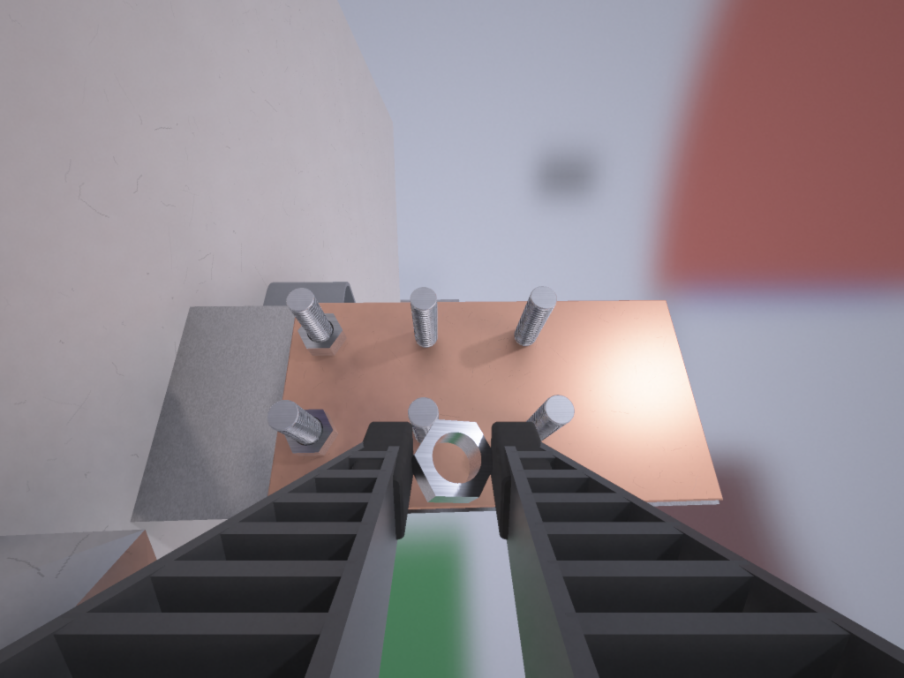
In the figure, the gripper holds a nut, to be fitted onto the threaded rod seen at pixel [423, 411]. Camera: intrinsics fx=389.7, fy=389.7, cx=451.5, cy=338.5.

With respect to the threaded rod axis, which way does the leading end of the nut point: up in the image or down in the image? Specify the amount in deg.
7 deg down
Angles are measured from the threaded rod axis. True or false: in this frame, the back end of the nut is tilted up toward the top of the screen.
True
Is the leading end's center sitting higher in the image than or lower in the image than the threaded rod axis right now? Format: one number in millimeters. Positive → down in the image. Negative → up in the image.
19.1
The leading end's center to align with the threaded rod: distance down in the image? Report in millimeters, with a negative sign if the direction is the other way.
-19.1
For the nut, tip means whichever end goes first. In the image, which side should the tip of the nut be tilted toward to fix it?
Right
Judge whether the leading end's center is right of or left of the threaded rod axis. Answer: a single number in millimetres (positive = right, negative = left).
7.1
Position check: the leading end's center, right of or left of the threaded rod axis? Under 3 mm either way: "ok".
Right
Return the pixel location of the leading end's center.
(447, 466)
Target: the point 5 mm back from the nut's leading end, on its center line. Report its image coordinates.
(452, 460)
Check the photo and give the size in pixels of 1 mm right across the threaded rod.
3.2
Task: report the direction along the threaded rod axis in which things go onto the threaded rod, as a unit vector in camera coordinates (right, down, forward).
[-0.03, 0.41, 0.91]
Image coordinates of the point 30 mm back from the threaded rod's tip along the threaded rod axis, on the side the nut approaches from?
(418, 382)
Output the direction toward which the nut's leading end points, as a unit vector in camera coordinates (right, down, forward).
[-0.26, 0.50, 0.83]
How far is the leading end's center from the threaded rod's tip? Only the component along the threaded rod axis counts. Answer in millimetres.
Can't tell exactly from nearly end-on: roughly 18 to 32 mm. A look from the side would help.
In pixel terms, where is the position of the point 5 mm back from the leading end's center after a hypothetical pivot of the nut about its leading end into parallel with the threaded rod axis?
(447, 463)
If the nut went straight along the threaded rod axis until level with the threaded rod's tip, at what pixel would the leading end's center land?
(445, 475)
